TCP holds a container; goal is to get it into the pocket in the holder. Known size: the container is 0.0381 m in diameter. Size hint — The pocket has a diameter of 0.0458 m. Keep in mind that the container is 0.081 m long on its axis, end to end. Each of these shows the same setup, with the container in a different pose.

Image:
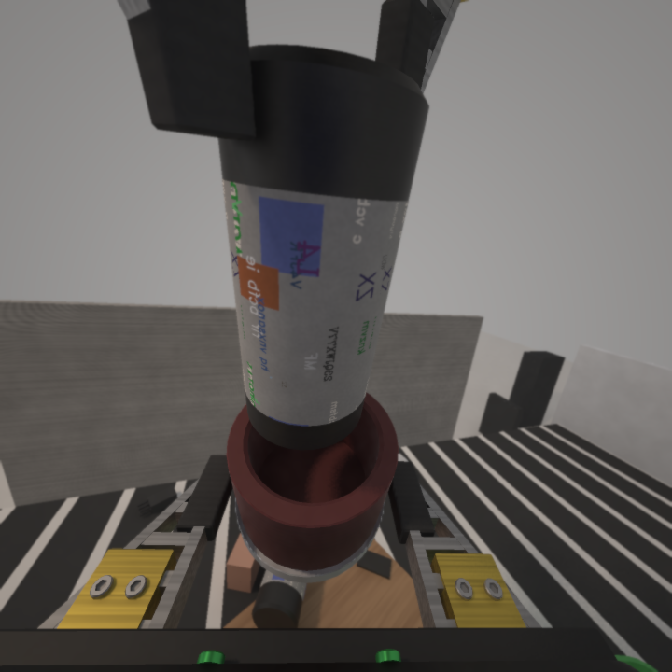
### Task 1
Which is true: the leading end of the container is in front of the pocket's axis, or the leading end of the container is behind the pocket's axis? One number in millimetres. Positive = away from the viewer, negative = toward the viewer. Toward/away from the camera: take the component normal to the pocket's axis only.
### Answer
3.5
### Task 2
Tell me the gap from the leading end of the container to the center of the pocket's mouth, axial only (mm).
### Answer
9.9 mm

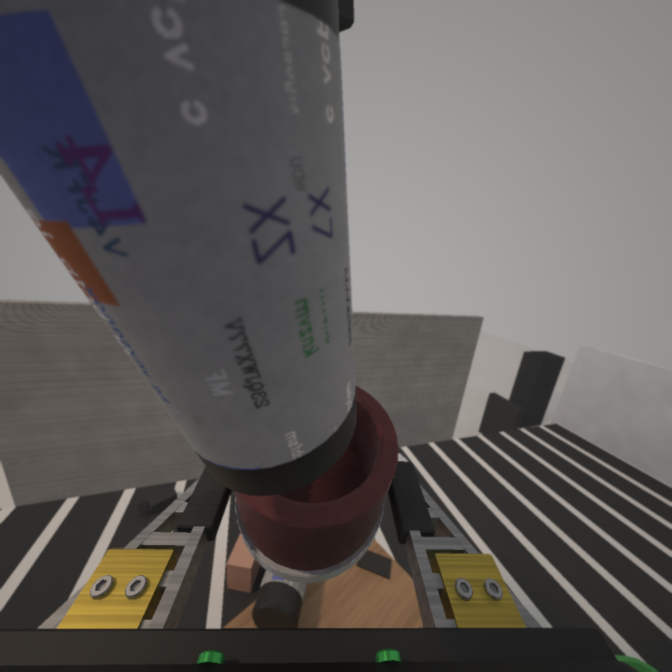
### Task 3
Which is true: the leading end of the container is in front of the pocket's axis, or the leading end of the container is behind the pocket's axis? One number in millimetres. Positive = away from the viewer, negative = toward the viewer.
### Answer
-13.4
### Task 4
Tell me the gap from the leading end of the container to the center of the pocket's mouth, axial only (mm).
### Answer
23.2 mm

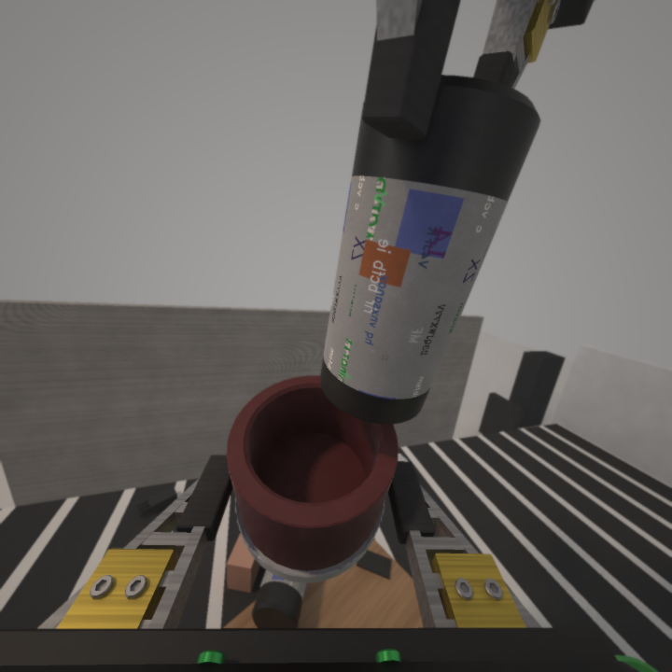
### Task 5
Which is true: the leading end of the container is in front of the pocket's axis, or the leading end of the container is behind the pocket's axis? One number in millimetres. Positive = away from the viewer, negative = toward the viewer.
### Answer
14.0
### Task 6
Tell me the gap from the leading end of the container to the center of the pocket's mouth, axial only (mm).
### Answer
11.2 mm

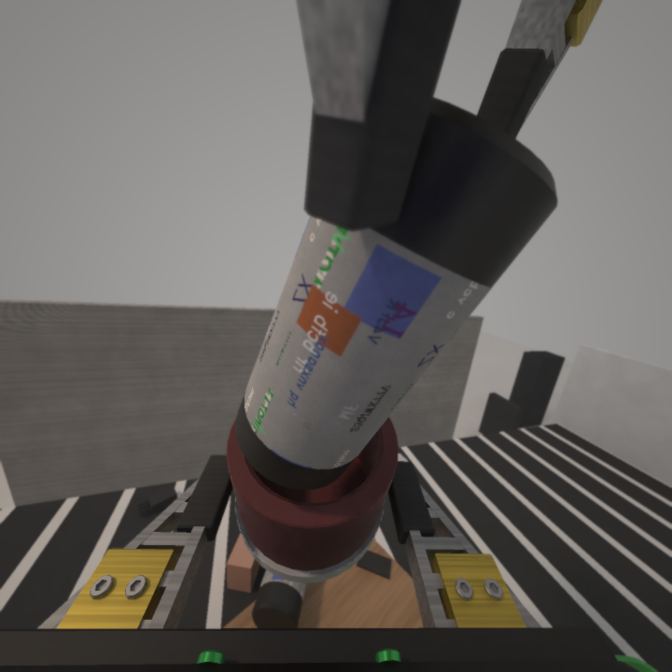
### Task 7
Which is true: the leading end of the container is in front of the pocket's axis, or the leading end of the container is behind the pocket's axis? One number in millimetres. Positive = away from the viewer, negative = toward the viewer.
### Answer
-5.1
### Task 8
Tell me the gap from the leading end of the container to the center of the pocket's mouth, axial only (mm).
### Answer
7.0 mm

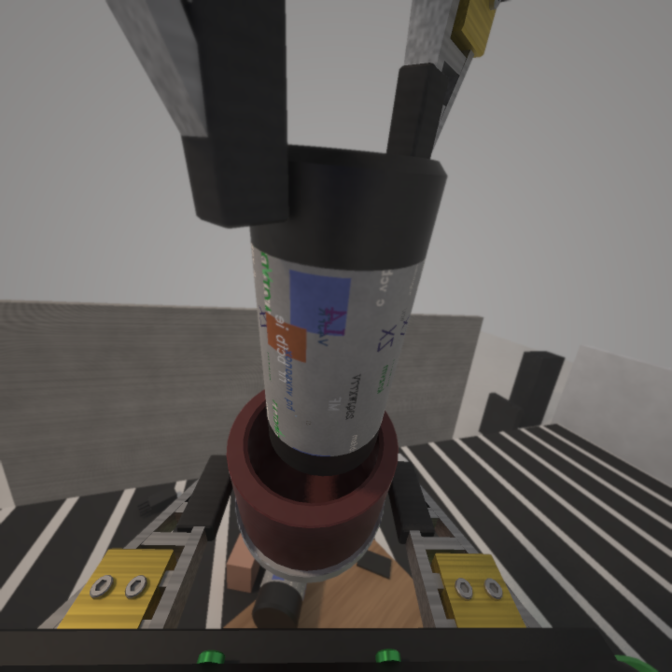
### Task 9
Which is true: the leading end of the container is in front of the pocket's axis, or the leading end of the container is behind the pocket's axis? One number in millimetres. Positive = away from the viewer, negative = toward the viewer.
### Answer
2.1
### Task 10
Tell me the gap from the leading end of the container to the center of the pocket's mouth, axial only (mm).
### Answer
0.2 mm
